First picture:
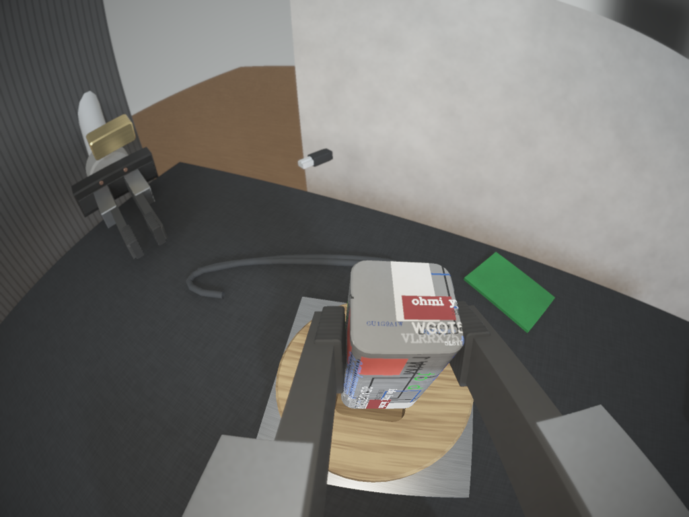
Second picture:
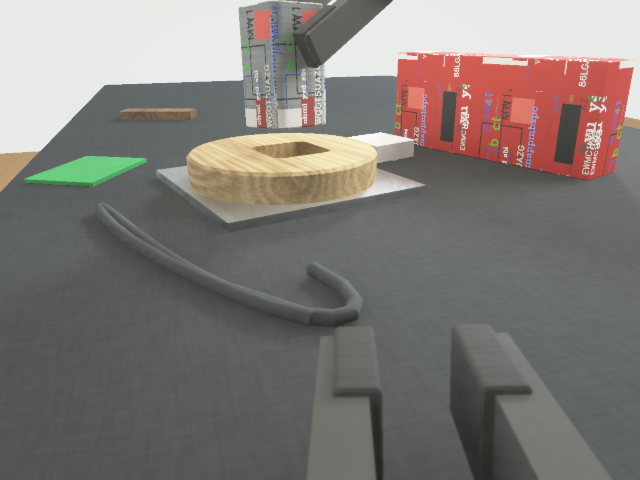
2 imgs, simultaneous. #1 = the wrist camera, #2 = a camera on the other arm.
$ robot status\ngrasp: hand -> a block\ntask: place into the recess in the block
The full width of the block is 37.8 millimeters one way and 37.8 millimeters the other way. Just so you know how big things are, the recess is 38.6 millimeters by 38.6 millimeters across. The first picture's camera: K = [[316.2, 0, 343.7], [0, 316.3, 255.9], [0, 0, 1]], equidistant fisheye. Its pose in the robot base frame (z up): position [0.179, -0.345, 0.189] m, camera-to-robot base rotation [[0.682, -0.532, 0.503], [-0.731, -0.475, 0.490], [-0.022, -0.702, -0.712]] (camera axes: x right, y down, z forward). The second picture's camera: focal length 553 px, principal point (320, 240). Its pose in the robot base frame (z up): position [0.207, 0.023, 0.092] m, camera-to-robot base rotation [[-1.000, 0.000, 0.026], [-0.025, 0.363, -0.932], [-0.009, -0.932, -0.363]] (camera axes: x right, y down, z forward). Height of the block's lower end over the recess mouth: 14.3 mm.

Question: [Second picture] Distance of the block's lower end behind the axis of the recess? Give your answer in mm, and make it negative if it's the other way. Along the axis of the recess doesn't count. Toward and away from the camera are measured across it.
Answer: 0.8
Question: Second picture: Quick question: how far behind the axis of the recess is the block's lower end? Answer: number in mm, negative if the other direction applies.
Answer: 0.8
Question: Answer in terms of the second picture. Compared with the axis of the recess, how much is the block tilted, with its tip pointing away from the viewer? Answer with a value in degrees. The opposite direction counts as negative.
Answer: -5
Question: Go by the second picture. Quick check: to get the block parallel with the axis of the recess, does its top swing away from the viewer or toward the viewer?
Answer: Toward
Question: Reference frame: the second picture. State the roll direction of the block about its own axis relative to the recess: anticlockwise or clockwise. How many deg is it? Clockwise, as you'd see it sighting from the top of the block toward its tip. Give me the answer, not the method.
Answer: 10 degrees anticlockwise
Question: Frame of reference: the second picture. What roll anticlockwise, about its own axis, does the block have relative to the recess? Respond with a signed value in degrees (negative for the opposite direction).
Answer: 10
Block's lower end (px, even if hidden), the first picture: (378, 374)
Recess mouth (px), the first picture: (372, 386)
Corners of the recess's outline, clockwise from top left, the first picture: (344, 351), (410, 359), (403, 423), (331, 412)
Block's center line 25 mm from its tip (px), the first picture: (386, 354)
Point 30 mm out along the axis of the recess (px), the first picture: (376, 363)
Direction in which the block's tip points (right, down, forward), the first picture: [-0.06, 0.67, 0.74]
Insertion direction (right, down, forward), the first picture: [0.02, 0.70, 0.71]
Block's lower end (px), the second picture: (286, 125)
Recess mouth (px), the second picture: (290, 149)
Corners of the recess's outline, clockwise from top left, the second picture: (248, 147), (302, 140), (334, 151), (276, 159)
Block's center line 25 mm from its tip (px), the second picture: (284, 82)
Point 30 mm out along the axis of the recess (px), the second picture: (289, 98)
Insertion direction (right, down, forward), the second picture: [0.01, 0.93, 0.36]
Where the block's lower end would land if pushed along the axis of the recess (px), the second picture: (286, 149)
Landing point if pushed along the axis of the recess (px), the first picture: (376, 384)
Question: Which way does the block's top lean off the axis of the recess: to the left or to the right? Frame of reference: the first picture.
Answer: Right
